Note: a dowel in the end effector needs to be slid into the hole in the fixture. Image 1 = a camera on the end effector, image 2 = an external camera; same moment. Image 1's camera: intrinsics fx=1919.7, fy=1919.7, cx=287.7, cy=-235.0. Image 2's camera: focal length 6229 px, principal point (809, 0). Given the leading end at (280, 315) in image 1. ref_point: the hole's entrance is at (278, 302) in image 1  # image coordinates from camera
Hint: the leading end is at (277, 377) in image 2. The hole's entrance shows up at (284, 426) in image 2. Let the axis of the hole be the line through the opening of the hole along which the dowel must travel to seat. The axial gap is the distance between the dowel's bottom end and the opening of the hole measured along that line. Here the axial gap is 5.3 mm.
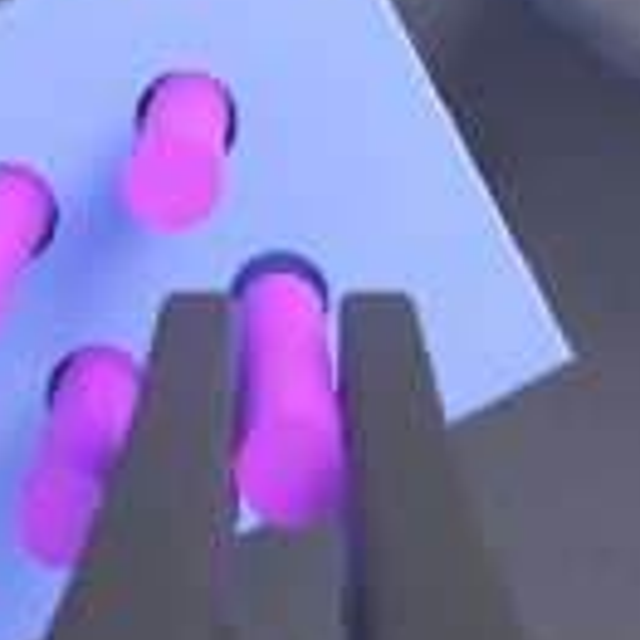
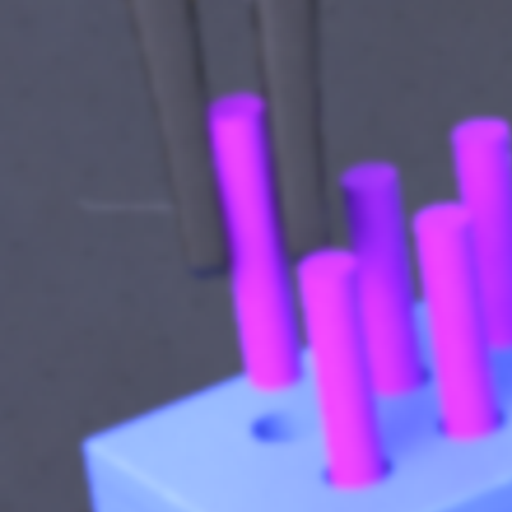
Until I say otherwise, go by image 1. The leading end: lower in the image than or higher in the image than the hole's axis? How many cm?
Higher, 0.05 cm

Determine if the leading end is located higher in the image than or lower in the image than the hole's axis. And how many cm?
Higher, 0.05 cm
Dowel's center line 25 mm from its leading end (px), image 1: (291, 454)
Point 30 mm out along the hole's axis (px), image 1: (289, 463)
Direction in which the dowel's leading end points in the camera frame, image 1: [-0.02, 0.03, 1.00]
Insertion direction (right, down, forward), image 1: [-0.02, 0.04, 1.00]
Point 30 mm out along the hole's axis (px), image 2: (240, 131)
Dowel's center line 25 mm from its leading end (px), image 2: (238, 130)
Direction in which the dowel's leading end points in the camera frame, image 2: [0.10, 0.91, 0.41]
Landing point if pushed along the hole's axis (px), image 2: (285, 428)
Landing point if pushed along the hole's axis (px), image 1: (279, 293)

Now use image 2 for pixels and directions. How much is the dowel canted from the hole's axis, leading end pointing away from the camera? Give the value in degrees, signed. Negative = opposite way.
0
